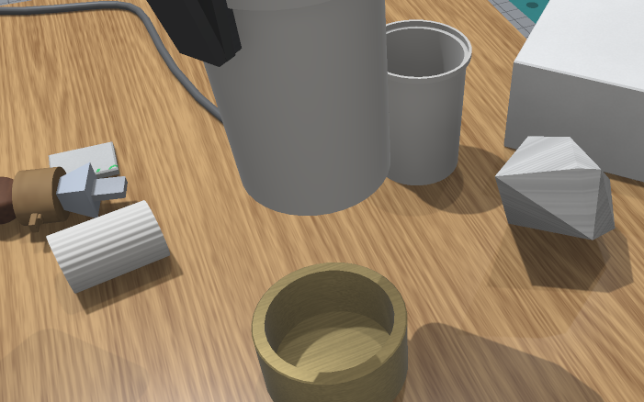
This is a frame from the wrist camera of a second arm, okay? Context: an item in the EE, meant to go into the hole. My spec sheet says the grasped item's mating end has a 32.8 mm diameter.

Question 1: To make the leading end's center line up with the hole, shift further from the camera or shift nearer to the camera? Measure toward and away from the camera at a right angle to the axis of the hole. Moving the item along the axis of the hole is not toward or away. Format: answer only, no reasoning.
further
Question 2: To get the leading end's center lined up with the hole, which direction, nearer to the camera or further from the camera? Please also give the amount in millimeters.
further, 1.4 mm
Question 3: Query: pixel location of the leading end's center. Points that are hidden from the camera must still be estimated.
(315, 163)
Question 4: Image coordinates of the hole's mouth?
(329, 318)
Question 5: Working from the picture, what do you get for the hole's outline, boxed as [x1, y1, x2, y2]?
[264, 270, 394, 372]
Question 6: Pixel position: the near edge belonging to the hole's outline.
(337, 371)
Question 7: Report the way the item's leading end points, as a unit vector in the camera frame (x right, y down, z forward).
[0.00, 0.64, 0.76]
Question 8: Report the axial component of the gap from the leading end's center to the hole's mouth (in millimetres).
56.5 mm
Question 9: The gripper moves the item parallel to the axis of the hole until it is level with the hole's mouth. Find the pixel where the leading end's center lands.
(336, 321)
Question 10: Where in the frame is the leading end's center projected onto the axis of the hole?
(306, 159)
